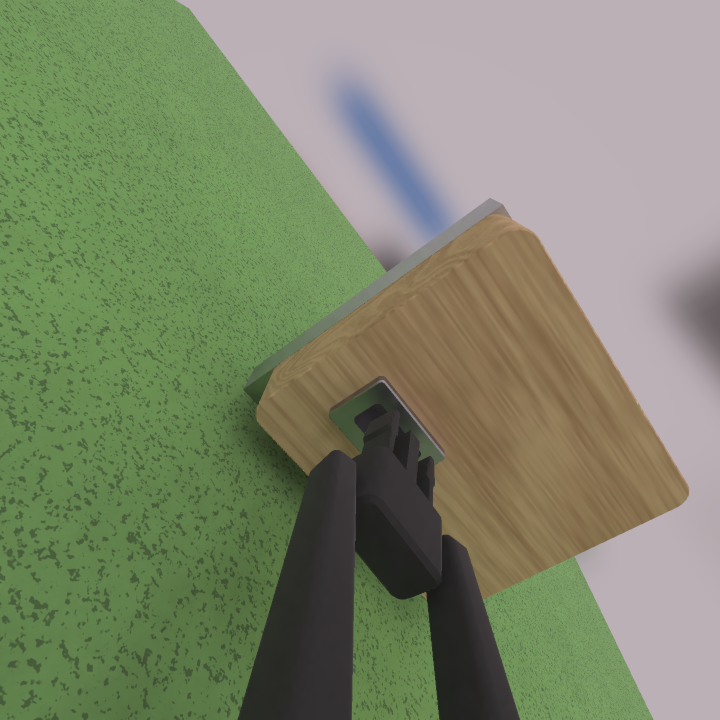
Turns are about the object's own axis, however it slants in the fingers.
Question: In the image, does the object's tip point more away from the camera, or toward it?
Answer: Away
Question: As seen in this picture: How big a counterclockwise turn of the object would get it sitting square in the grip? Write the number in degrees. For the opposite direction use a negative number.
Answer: +11
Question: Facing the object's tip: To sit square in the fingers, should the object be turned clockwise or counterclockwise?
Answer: Clockwise
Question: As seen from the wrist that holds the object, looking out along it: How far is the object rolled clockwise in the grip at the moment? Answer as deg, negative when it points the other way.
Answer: +11
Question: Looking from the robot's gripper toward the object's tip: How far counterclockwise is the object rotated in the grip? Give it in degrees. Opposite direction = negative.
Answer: -11
